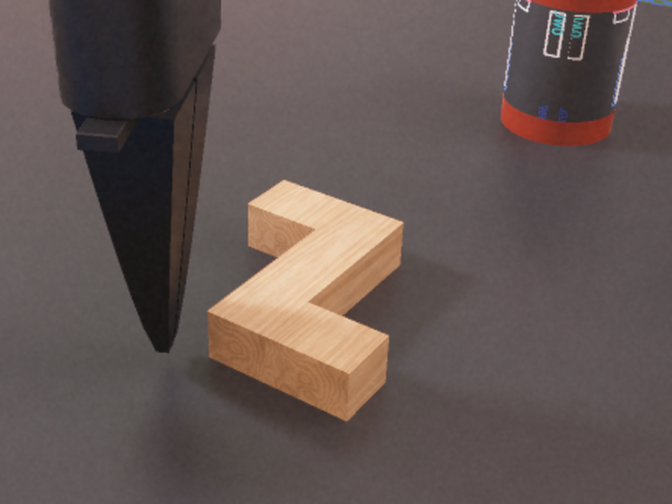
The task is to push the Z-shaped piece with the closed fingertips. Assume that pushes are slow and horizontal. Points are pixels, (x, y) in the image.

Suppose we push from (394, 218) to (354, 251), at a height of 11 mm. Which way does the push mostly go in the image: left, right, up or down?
left

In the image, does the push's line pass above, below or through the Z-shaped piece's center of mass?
Through it

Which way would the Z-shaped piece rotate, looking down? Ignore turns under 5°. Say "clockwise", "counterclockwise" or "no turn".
no turn
